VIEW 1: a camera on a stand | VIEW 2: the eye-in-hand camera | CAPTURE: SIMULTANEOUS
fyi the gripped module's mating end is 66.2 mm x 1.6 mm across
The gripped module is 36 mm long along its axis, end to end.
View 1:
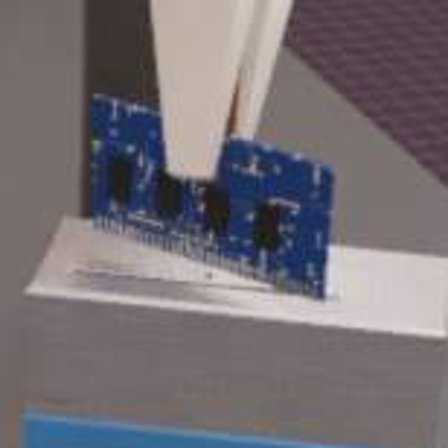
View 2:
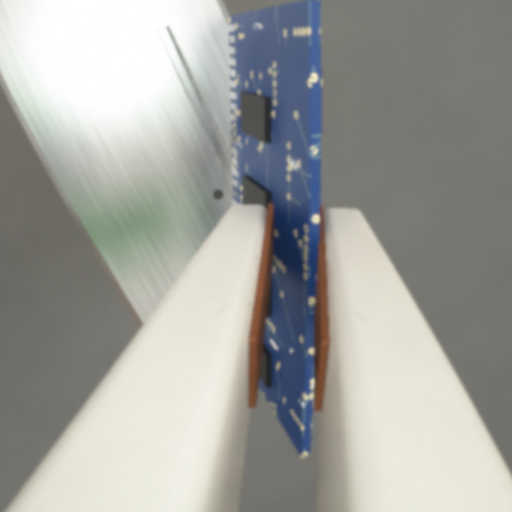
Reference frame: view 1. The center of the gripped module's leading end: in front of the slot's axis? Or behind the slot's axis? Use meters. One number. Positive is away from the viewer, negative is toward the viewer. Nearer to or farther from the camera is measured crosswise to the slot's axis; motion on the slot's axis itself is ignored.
+0.0014
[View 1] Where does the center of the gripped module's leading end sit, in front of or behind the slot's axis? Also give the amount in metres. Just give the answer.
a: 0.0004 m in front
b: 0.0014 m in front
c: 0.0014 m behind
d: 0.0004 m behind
c
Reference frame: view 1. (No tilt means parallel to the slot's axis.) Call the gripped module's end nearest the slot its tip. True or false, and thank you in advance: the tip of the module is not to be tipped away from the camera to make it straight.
True
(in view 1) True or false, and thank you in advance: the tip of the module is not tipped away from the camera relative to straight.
False
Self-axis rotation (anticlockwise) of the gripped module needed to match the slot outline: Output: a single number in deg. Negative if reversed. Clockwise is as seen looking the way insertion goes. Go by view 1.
+23
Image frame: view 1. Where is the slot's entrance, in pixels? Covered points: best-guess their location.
(206, 283)
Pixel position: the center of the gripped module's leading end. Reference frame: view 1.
(207, 264)
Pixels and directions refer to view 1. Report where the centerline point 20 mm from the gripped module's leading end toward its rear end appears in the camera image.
(209, 191)
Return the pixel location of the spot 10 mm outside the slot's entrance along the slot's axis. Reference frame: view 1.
(207, 247)
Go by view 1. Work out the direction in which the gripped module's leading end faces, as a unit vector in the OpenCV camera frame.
[-0.10, 0.84, 0.54]
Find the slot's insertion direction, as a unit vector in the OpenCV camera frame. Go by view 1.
[-0.10, 0.86, 0.49]
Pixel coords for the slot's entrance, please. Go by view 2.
(236, 184)
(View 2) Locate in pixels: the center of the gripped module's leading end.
(236, 195)
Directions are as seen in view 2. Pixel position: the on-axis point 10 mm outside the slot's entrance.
(249, 198)
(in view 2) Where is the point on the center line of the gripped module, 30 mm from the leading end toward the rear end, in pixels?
(296, 248)
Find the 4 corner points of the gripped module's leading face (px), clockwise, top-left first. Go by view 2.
(228, 22), (236, 22), (244, 342), (236, 343)
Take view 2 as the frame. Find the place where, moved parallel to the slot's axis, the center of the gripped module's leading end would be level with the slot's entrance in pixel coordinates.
(231, 188)
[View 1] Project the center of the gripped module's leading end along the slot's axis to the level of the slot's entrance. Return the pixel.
(206, 281)
